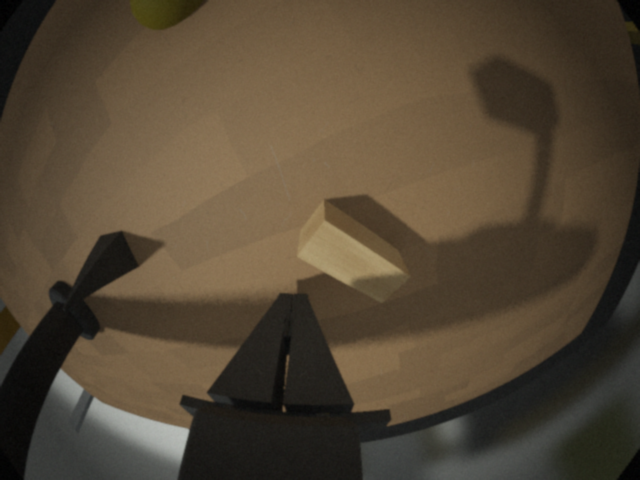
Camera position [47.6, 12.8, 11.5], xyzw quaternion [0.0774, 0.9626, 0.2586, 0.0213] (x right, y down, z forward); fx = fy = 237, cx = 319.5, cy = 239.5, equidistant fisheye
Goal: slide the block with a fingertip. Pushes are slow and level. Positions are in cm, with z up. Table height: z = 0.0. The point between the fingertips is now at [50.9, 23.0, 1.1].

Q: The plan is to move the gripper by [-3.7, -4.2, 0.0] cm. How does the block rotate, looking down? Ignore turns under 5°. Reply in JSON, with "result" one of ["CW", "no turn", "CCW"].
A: {"result": "CW"}

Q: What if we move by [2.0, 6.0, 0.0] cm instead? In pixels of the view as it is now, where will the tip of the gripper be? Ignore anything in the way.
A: [287, 356]

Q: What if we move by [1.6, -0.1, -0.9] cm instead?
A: [271, 295]
